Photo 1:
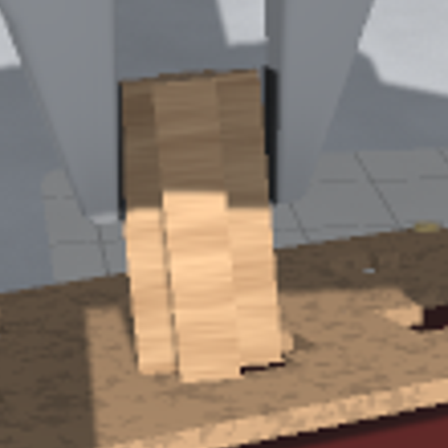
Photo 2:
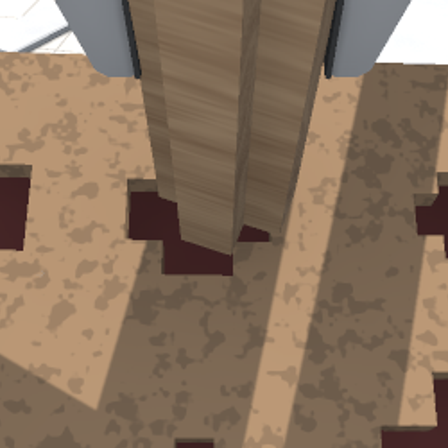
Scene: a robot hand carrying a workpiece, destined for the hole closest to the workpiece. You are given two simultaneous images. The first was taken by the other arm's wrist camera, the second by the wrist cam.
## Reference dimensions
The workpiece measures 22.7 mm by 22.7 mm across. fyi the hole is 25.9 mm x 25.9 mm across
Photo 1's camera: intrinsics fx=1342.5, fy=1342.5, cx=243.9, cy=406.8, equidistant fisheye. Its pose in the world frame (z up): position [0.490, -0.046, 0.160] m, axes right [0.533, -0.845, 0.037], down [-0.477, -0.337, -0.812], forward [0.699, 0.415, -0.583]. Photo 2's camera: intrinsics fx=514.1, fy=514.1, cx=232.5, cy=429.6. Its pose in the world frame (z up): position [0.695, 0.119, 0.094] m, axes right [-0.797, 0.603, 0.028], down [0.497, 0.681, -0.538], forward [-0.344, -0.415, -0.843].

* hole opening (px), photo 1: [234, 351]
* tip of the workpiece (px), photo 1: [210, 360]
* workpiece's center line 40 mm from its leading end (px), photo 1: [188, 114]
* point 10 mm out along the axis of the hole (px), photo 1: [228, 293]
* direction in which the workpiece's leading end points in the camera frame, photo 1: [0.08, 0.95, 0.31]
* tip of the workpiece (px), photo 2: [227, 194]
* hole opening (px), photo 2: [198, 209]
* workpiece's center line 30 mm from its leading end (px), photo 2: [232, 30]
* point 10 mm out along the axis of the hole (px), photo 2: [196, 169]
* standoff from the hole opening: 0.2 mm
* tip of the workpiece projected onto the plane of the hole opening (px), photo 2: [227, 195]
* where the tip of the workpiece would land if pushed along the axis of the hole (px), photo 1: [210, 361]
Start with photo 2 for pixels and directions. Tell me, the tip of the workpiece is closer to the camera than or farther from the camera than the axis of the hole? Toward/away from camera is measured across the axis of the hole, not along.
farther
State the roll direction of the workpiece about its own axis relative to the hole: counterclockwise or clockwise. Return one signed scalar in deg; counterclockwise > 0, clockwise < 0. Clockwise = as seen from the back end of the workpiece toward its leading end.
-19
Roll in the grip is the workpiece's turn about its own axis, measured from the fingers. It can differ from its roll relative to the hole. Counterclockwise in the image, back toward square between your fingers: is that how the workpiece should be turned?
Yes
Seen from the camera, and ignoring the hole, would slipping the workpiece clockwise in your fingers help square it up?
No
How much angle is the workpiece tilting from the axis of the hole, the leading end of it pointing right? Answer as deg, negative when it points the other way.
0
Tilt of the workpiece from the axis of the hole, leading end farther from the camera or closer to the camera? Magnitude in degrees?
0°
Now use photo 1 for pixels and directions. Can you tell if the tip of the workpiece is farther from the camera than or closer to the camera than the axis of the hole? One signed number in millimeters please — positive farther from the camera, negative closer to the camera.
-4.6
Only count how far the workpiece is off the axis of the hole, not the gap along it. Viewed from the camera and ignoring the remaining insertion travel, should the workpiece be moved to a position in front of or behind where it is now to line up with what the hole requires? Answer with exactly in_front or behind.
behind
